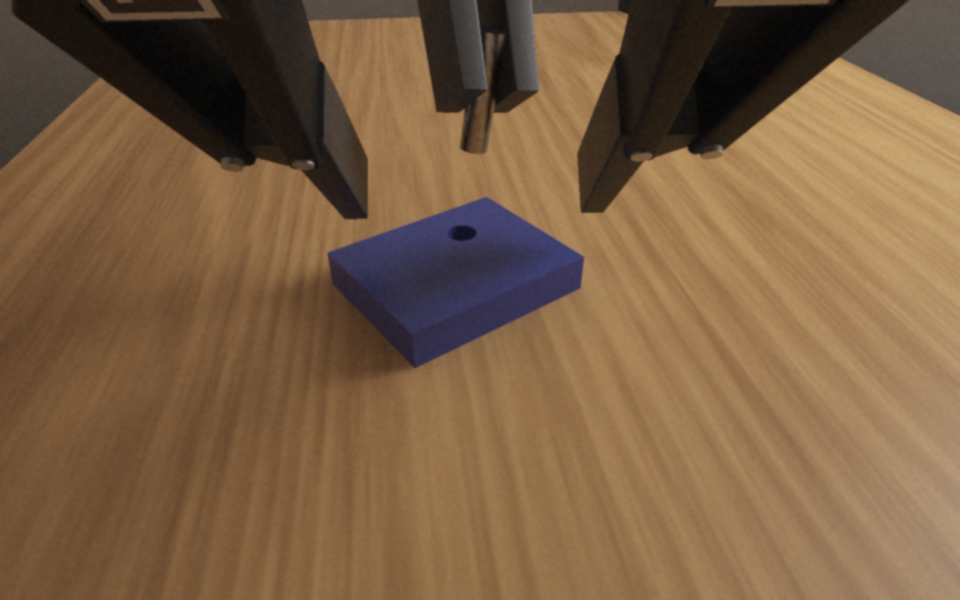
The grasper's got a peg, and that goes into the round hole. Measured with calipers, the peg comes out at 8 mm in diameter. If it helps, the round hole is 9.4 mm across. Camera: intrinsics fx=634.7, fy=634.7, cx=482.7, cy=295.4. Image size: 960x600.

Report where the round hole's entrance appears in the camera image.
[461, 232]

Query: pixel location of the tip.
[473, 148]

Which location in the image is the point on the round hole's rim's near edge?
[461, 240]

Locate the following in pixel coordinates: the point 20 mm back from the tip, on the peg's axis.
[483, 77]

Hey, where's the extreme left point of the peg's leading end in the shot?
[459, 147]

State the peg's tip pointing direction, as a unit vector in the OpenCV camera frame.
[-0.15, 0.83, 0.54]

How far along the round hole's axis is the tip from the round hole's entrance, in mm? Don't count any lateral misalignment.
29 mm

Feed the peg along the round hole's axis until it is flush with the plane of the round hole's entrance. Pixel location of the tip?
[474, 235]

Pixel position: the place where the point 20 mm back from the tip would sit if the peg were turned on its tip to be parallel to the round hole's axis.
[473, 77]

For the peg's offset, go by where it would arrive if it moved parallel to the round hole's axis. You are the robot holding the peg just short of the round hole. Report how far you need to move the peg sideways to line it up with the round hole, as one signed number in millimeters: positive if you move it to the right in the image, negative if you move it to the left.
-4 mm

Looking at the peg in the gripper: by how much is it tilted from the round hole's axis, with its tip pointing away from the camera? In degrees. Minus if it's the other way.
-3

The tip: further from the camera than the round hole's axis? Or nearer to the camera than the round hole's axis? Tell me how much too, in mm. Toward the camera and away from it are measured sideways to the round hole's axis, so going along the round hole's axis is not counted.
nearer, 2 mm

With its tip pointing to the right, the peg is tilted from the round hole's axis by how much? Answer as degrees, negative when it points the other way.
-8

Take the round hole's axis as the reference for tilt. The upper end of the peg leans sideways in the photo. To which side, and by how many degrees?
Right, 8°
